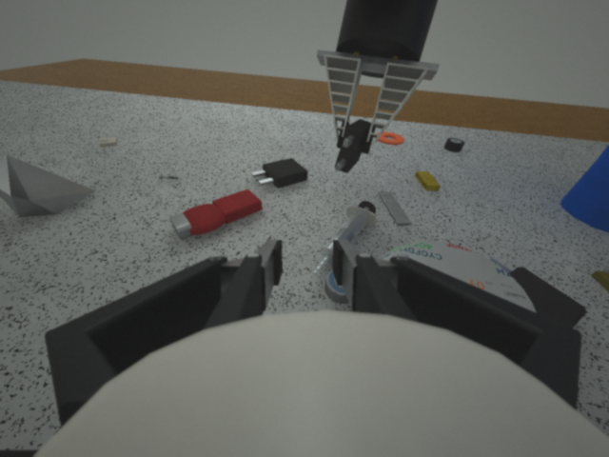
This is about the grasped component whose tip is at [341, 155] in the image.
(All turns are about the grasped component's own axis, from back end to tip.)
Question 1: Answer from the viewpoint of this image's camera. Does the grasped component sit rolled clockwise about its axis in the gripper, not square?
yes
